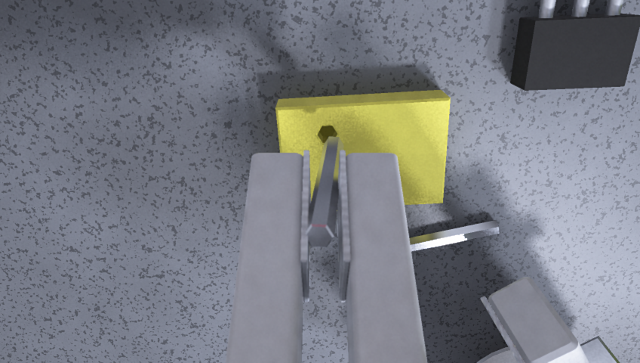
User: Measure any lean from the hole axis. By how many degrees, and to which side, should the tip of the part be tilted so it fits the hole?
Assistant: 5° to the left

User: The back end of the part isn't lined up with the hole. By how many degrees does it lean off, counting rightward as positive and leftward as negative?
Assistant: -5°

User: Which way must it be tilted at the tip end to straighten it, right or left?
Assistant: left

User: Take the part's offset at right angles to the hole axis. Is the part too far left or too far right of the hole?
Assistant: right

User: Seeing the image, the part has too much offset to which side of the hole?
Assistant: The right

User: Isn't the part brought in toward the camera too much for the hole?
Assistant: Yes

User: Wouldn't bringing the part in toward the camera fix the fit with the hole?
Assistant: No
